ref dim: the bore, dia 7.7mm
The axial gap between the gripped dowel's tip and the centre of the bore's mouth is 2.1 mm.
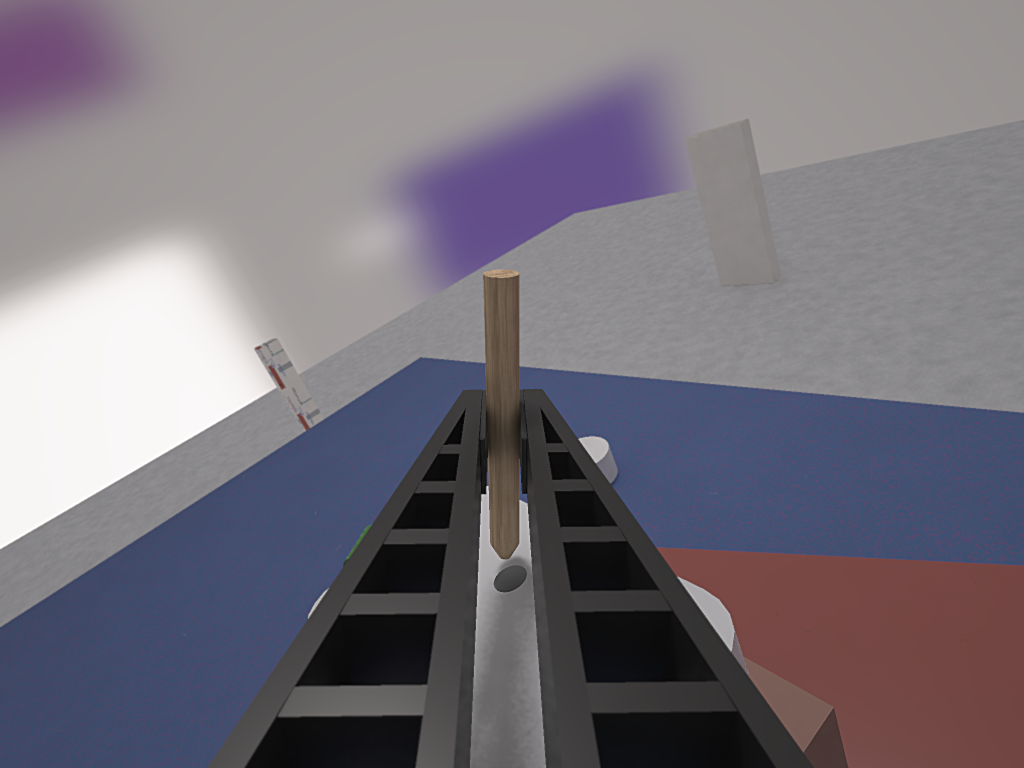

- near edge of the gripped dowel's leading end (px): (506, 559)
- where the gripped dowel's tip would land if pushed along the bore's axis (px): (508, 562)
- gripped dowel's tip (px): (505, 555)
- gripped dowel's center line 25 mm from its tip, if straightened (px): (460, 465)
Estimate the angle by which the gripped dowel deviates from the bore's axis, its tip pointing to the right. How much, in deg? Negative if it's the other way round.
-20
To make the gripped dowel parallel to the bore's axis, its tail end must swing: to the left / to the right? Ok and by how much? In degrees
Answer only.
20° left
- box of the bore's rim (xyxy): [493, 565, 526, 592]
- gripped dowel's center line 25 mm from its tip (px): (503, 457)
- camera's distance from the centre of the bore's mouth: 13.2 cm
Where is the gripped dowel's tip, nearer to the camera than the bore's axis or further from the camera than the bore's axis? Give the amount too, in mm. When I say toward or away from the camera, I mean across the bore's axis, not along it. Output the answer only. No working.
5.1 mm further
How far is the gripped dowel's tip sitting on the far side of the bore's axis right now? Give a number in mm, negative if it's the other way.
+5.1
